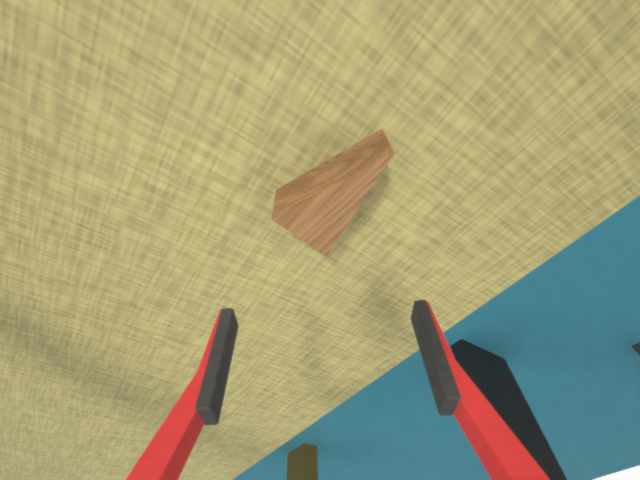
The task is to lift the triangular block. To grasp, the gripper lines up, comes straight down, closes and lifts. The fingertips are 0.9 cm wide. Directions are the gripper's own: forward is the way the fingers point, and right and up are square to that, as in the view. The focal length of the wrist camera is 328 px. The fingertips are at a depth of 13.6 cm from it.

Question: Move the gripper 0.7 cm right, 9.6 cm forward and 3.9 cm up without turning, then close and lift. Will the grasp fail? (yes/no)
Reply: no

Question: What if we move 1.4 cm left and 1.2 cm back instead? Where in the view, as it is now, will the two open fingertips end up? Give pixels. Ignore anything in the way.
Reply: (195, 343) and (384, 335)

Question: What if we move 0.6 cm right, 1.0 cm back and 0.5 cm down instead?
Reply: (249, 344) and (432, 336)

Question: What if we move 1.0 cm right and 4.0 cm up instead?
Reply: (243, 240) and (458, 231)

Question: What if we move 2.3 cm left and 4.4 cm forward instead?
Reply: (206, 250) and (346, 244)

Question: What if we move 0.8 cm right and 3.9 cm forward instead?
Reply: (266, 254) and (409, 248)

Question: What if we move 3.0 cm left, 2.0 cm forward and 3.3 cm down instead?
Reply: (197, 329) and (336, 323)

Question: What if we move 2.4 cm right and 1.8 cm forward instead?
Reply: (295, 283) and (454, 277)
